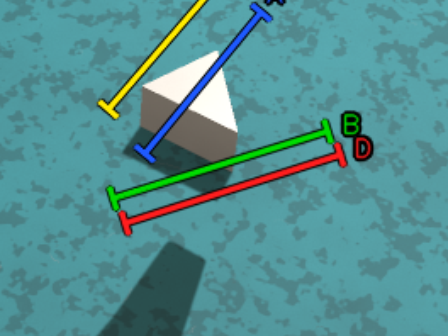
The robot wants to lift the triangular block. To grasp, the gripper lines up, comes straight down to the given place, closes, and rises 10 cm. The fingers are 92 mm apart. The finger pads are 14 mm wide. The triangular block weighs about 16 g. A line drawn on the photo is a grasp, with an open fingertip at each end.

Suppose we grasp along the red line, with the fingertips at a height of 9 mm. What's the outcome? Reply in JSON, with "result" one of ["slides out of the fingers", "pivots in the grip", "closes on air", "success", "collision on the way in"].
{"result": "closes on air"}
